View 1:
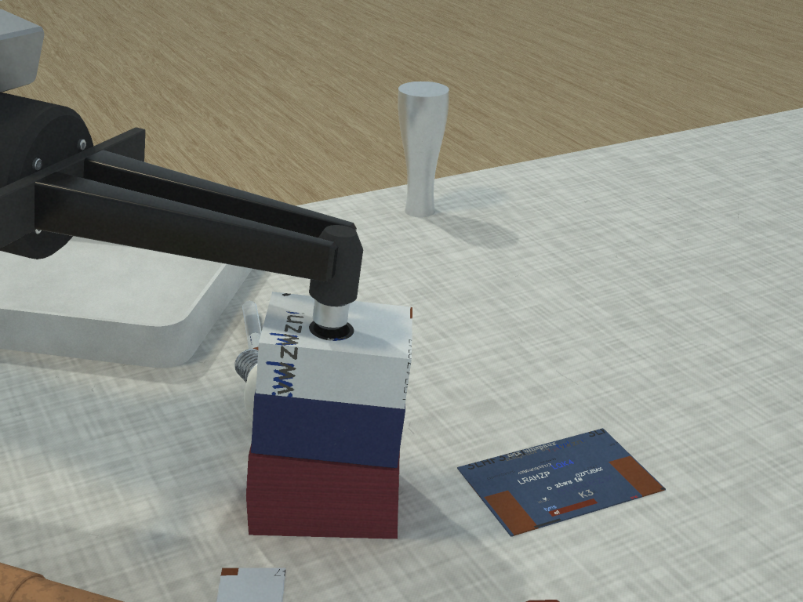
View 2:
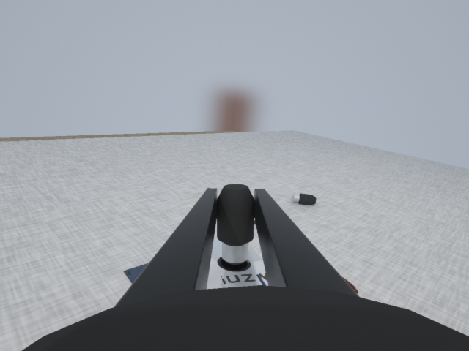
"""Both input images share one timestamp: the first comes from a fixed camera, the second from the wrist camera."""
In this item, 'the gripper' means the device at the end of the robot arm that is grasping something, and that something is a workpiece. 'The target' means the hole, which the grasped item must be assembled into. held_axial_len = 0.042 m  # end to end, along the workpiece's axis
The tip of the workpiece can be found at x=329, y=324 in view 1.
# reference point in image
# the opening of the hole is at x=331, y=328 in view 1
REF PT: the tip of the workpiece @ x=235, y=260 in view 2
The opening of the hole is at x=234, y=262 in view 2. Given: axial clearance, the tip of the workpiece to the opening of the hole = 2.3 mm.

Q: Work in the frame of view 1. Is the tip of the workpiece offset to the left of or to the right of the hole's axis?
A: left

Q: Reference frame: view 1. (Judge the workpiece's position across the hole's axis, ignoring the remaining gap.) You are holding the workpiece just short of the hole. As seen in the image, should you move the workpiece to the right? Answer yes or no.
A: Yes

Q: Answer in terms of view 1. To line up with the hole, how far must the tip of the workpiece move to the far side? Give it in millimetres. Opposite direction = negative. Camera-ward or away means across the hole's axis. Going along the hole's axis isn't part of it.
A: 0.1

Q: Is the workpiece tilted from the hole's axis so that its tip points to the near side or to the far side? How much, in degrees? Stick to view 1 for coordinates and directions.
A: 4° to the near side

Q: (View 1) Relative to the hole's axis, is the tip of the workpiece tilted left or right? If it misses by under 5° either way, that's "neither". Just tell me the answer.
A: neither
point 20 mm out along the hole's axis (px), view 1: x=335, y=287
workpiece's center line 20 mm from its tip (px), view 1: x=334, y=281
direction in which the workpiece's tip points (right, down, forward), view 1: [-0.14, 0.90, 0.41]
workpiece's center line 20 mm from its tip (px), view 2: x=235, y=226
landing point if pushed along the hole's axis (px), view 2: x=234, y=263
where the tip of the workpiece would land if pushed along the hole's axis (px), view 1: x=328, y=328
